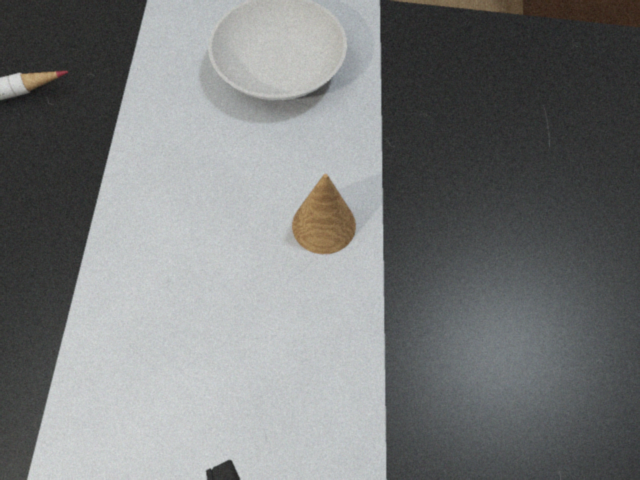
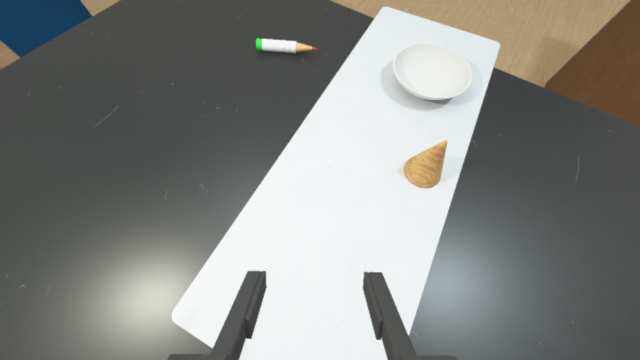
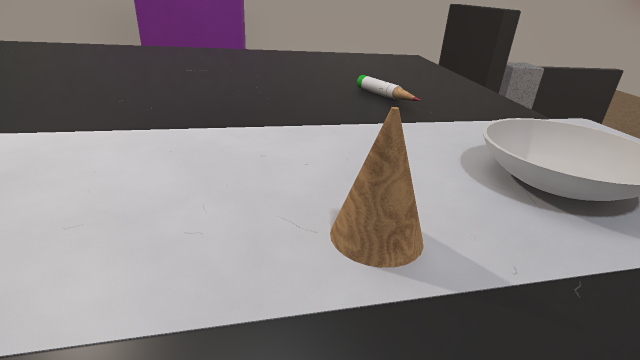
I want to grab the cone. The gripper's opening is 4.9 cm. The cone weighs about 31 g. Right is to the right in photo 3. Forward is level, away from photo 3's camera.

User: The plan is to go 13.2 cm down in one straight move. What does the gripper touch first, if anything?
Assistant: Nothing
